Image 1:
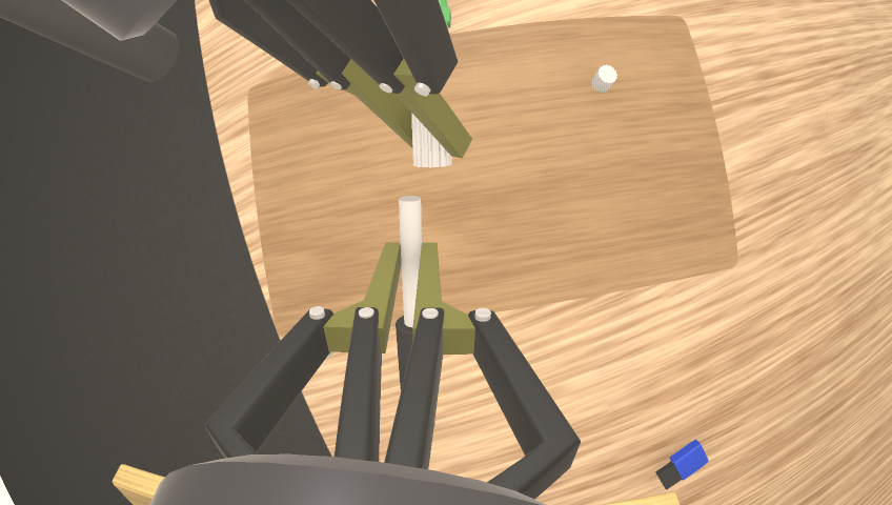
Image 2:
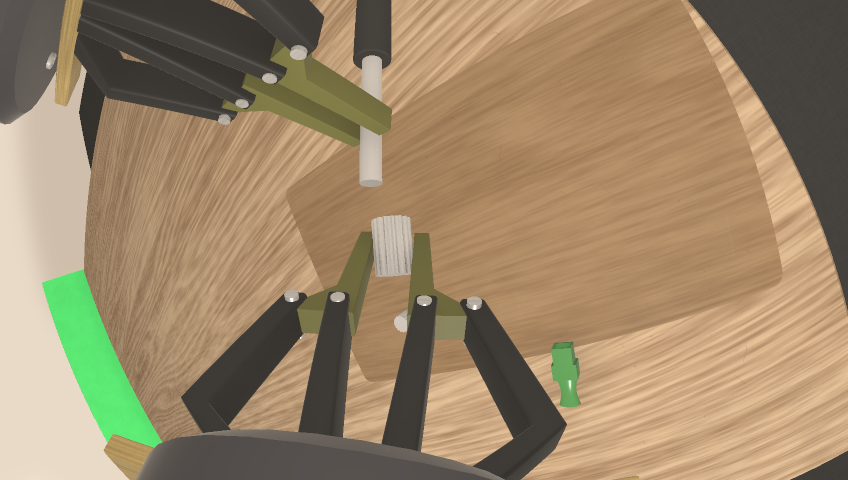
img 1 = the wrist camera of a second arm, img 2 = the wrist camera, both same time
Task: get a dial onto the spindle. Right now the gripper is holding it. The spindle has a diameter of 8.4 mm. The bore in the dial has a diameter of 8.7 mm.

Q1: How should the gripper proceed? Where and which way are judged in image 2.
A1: Tilt the dial's tail end 3° to the left, pivoting on its leading end. Shift the dial 7 mm to the left and 19 mm toward the viewer. Then guide it straight on.
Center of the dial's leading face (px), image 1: (432, 164)
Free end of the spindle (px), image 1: (409, 198)
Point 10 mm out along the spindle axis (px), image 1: (409, 172)
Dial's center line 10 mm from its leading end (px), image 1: (431, 140)
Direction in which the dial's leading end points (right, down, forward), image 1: [0.02, 0.94, 0.34]
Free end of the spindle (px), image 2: (370, 183)
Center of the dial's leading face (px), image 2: (390, 219)
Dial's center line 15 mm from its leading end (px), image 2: (393, 256)
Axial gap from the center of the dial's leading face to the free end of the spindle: 9 mm
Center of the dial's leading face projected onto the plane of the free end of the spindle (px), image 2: (390, 197)
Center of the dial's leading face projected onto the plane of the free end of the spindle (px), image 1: (432, 186)
